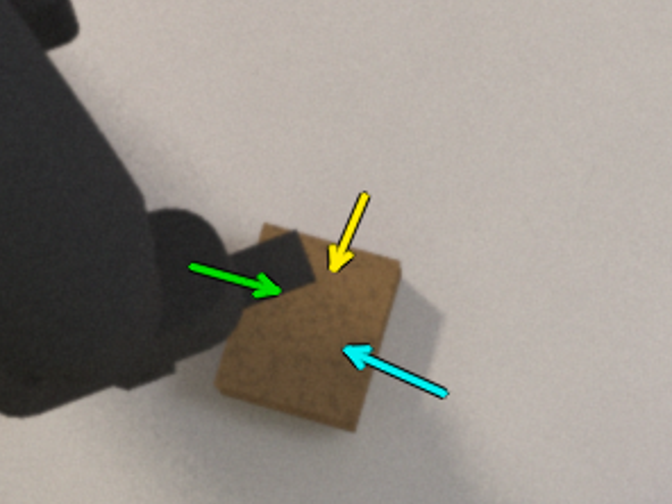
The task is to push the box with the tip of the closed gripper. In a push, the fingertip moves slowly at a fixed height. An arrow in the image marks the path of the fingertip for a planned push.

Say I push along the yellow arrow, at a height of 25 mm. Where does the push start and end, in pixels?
From (364, 196) to (334, 267)

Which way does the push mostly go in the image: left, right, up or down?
down

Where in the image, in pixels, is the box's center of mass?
(309, 328)

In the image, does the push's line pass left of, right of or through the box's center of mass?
Through it

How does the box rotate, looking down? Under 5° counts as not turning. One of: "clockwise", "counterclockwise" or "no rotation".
no rotation
